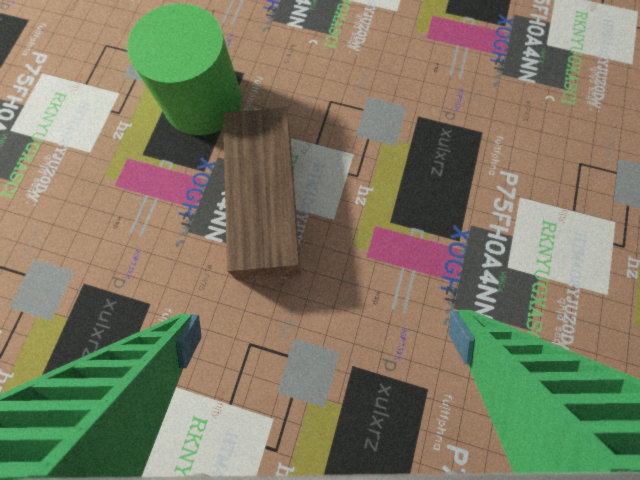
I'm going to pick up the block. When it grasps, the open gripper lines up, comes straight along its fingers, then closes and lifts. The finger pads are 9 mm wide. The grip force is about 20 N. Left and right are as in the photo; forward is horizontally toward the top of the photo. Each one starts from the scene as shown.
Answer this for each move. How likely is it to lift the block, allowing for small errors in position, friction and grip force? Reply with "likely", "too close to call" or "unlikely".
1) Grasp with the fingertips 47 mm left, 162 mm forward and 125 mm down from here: unlikely
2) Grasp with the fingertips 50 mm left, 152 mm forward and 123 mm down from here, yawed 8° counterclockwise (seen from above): unlikely
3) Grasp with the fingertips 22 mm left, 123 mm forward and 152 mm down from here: unlikely
